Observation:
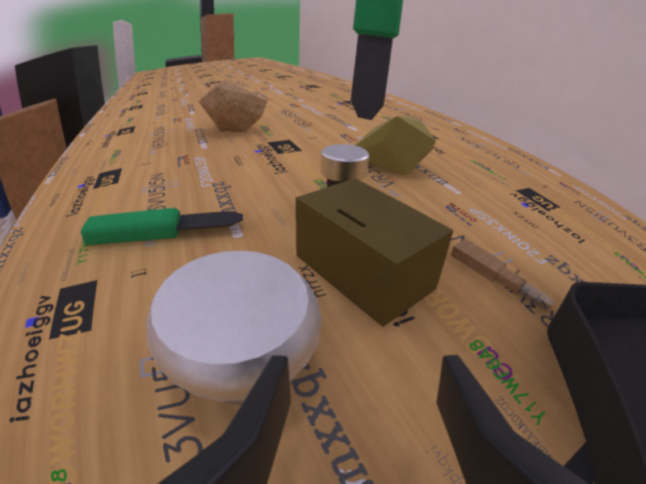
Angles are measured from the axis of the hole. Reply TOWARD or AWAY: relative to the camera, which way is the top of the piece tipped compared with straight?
AWAY
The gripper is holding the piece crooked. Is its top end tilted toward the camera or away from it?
away
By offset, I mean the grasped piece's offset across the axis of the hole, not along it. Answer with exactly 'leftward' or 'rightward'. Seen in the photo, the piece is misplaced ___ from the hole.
rightward
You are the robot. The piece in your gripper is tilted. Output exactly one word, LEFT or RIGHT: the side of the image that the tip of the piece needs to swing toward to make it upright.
RIGHT
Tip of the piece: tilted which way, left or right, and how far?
3° to the left
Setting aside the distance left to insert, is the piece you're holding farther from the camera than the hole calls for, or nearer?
Farther
